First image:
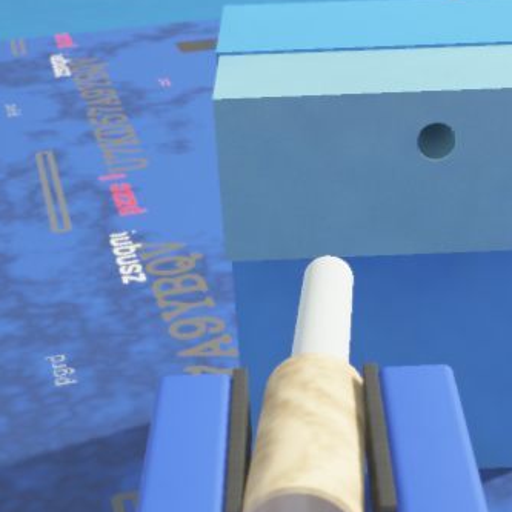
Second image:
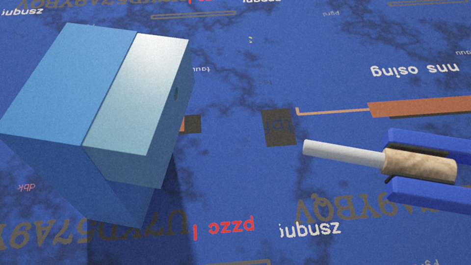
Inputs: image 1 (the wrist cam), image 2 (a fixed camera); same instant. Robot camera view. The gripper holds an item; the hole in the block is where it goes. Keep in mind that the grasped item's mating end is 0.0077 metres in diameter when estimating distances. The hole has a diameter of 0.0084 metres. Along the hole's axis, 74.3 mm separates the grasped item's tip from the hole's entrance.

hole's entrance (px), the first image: (436, 141)
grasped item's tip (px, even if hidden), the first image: (328, 277)
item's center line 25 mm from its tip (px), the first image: (320, 348)
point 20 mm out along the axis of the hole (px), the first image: (449, 176)
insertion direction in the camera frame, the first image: [-0.03, -0.50, 0.87]
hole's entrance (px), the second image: (176, 93)
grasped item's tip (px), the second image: (303, 146)
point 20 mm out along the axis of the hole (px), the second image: (210, 98)
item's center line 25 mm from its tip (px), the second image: (354, 155)
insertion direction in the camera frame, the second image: [-0.98, -0.15, 0.09]
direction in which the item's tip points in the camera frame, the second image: [-0.96, -0.17, 0.20]
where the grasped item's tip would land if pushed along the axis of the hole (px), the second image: (161, 125)
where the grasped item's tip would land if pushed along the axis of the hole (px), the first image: (314, 119)

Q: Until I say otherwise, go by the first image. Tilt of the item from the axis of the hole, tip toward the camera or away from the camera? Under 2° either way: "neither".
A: away

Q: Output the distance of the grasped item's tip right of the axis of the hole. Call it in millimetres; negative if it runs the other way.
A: -24.9

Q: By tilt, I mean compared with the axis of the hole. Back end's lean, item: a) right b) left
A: b

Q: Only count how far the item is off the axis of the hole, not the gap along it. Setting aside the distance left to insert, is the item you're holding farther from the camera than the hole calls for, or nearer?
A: Nearer

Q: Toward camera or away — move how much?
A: 11.7 mm away from the camera.
